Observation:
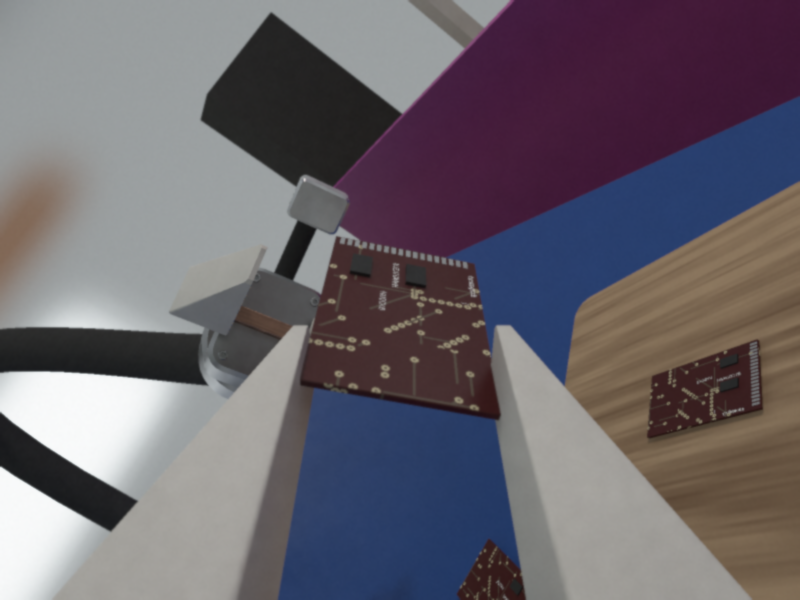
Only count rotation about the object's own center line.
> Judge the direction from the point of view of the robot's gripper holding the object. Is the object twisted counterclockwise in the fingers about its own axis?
No
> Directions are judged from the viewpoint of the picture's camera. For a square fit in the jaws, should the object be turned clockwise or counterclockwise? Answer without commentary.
Counterclockwise
